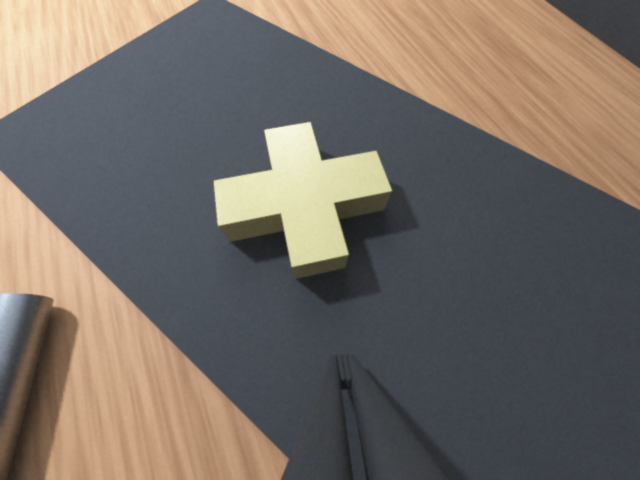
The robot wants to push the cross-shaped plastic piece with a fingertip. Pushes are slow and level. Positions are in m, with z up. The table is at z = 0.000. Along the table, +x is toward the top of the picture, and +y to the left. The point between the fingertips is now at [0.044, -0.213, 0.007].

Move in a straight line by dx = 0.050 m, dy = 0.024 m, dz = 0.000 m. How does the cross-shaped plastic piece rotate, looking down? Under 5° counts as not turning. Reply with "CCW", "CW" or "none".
CW

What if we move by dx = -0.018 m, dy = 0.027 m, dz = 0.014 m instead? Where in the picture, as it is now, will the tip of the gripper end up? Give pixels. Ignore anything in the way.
[275, 410]

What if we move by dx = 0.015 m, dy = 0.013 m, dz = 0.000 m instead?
[312, 323]
